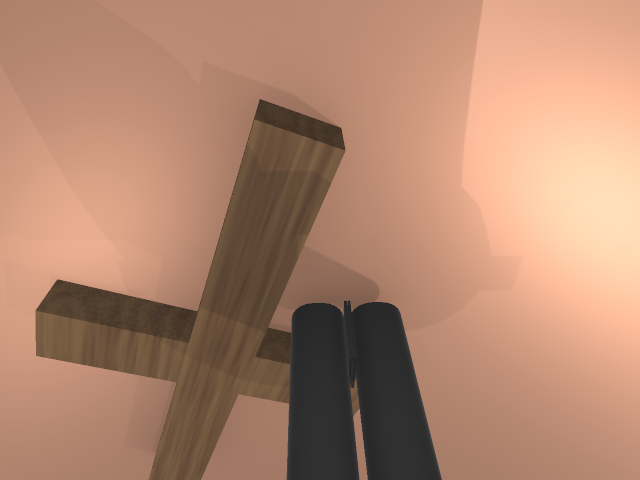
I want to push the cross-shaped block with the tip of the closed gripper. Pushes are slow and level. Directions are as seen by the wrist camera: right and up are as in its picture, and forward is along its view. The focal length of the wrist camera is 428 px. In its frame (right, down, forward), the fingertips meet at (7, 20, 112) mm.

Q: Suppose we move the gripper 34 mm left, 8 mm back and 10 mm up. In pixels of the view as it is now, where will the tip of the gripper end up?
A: (206, 282)

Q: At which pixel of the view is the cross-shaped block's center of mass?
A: (218, 353)

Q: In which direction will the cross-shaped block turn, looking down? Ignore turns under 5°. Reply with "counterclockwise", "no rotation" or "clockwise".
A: counterclockwise
